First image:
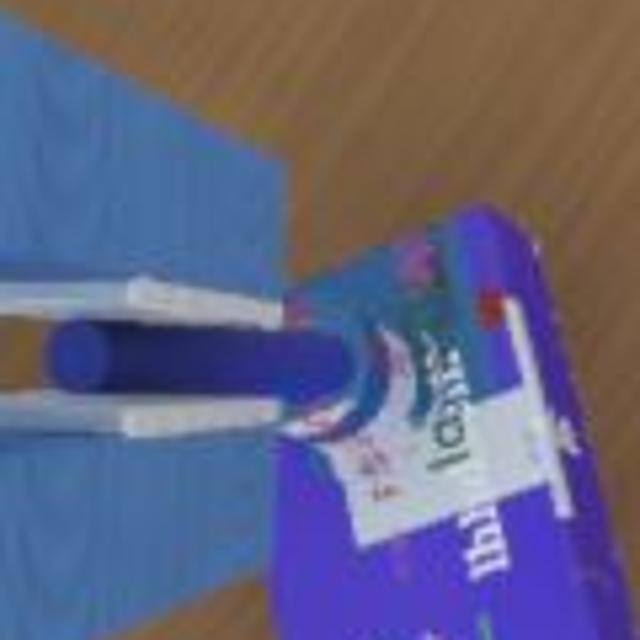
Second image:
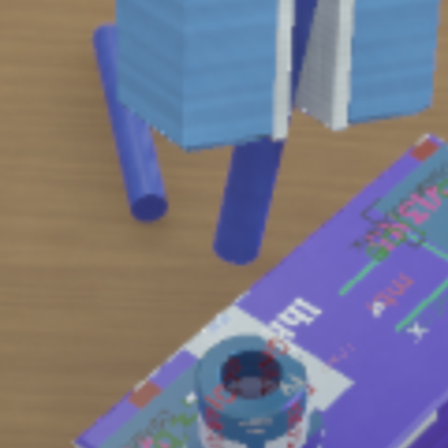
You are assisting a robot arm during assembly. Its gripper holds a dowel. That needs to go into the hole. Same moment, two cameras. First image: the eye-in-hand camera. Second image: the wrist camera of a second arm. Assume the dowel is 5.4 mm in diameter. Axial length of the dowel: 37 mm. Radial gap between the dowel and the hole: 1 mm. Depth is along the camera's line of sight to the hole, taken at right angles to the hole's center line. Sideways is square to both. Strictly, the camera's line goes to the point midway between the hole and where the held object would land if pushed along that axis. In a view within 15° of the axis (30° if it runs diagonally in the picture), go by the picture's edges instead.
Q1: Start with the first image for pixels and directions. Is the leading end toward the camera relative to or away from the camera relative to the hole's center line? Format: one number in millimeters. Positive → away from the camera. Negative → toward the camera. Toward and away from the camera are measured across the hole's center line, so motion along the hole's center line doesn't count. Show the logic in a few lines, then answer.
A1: The first image: leading end at [326, 364], hole at [304, 363]
The second image: leading end at [235, 249], hole at [251, 373]
Let g be the gap along the axis, d the offset away from the first image's camera, and s the offset downward in the first image
s ≈ -0.9 mm
In the first image it looks -1.7 mm out along the axis: 0.53 g + 0.85 d = -1.7
In the second image it looks 14.3 mm out along the axis: 0.64 g - 0.77 d + 0.02 s = 14.3
Solving: g = 11.4 mm, d = -9.1 mm
Final answer: -9.1

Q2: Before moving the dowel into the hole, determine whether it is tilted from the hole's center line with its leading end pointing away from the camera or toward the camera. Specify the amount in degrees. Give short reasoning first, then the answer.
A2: Leading end at [326, 364]
30 mm back along its center line: [131, 358]
If it were straight, that would be at [135, 260]
The difference has a component of 36.4 px toward the camera
At about 11.1 px/mm, that's 36.4 / 11.1 = 3.3 mm
Its tail end leans asin(3.3 / 30) = 6° that way, so its leading end points away from the camera
Final answer: away, 6°

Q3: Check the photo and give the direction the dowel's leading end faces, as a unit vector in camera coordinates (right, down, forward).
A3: [0.55, 0.08, 0.83]

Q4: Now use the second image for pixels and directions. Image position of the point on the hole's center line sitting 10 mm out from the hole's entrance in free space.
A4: [248, 316]

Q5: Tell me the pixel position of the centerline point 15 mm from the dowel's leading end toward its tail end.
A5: [259, 143]

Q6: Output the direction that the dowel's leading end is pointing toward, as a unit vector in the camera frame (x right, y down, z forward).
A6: [-0.19, 0.67, 0.72]

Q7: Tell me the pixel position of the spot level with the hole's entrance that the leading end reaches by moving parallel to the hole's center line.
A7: [239, 315]

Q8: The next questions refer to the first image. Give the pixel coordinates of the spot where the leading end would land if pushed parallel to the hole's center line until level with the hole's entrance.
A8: [385, 396]

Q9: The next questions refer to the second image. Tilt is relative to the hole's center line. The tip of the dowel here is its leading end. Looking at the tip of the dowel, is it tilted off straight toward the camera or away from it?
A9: Toward

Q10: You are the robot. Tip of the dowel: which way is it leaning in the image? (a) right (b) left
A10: b

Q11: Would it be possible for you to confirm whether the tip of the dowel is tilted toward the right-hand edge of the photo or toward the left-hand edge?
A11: It is tilted toward the left-hand edge.
